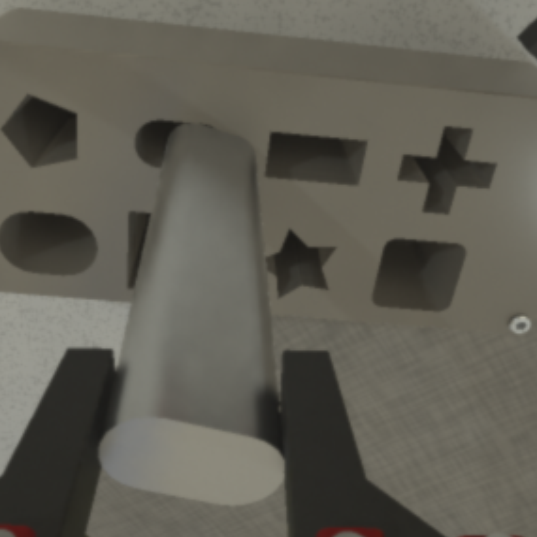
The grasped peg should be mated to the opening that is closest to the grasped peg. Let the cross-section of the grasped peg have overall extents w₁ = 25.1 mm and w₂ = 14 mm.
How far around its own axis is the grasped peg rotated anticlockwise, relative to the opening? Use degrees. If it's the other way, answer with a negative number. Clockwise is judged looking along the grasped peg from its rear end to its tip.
-13
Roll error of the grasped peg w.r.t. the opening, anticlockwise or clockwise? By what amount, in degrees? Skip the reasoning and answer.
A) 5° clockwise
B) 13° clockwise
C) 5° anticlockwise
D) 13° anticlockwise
B
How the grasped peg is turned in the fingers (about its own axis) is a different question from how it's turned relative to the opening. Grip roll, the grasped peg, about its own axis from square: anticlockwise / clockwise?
clockwise
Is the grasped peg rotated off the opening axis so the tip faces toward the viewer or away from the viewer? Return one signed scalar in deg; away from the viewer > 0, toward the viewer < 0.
-1
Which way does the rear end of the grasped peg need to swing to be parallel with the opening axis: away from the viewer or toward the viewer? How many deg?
toward, 1°
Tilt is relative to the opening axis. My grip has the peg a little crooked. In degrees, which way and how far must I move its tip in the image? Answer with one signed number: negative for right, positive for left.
-2°
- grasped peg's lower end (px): [211, 152]
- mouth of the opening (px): [180, 146]
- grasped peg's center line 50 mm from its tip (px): [205, 256]
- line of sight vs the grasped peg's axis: 25°
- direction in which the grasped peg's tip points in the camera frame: [-0.03, -0.46, 0.89]
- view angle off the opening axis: 24°
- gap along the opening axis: 0.7 mm
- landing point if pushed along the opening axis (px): [211, 151]
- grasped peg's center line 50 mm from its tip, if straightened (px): [199, 251]
